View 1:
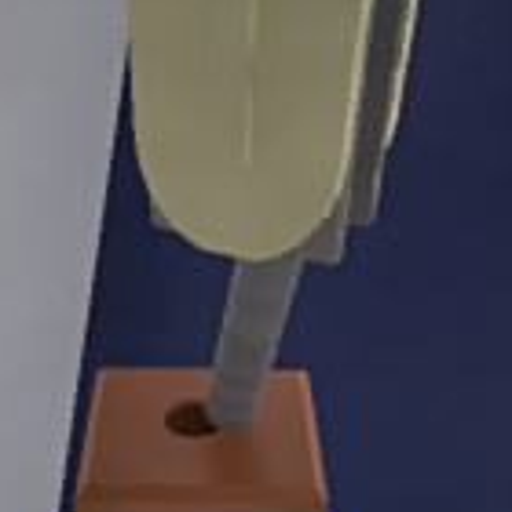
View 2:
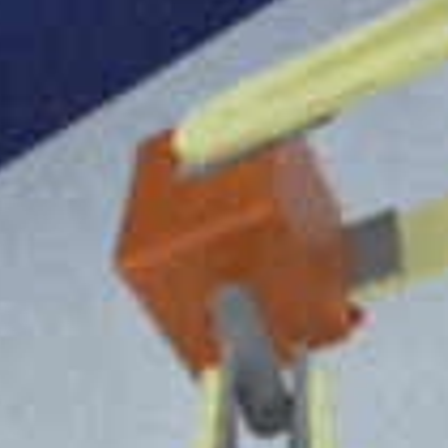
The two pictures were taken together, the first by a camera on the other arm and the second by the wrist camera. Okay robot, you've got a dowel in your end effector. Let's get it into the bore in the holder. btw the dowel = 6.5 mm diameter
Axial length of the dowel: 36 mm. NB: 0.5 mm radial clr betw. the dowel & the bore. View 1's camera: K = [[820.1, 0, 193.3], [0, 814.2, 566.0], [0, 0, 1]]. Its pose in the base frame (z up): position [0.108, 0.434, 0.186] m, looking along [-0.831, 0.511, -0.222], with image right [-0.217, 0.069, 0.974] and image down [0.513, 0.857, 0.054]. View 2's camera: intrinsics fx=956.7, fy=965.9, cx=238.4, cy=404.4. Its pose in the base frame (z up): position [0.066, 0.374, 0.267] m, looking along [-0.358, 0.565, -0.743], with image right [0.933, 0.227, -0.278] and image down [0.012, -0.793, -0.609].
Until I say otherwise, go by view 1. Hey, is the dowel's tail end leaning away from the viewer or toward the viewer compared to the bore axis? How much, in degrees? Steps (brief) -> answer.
If it were straight, the dowel would be seen about 55° from end-on
It's seen about 40° from end-on
Its tail end leans 55 - 40 = 15° toward the viewer, so its tip points away from the viewer
=> 15 degrees toward
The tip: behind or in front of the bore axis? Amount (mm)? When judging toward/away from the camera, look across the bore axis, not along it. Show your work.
View 1: tip at [229, 414], bore at [193, 417]
View 2: tip at [229, 299], bore at [231, 316]
Let g be the gap along the axis, d the offset away from view 1's camera, and s the offset to the right in view 1
s ≈ 4.6 mm
In view 1 it looks 0.4 mm out along the axis: 0.82 g + 0.57 d - 0.01 s = 0.4
In view 2 it looks -0.5 mm across the axis (right is positive): -0.87 d - 0.49 s = -0.5
Solving: g = 1.9 mm, d = -2.0 mm
=> 2.0 mm in front
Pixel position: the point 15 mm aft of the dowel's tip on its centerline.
[252, 327]
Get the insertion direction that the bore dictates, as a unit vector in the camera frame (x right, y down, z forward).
[0.00, 0.70, 0.71]
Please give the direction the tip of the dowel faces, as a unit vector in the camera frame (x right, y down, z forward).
[-0.13, 0.48, 0.87]
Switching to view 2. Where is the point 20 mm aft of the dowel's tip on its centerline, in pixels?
[249, 358]
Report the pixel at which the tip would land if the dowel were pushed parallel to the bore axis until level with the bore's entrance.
[230, 291]
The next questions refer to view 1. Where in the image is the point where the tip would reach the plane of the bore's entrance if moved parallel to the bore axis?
[229, 427]
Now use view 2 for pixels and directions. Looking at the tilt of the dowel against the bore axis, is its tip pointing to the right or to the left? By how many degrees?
10 degrees left
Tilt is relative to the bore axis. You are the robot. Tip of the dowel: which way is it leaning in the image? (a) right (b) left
b
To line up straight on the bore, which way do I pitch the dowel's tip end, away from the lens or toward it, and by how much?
Toward the lens, 15°
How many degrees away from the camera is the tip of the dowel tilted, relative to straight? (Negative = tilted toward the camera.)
15°
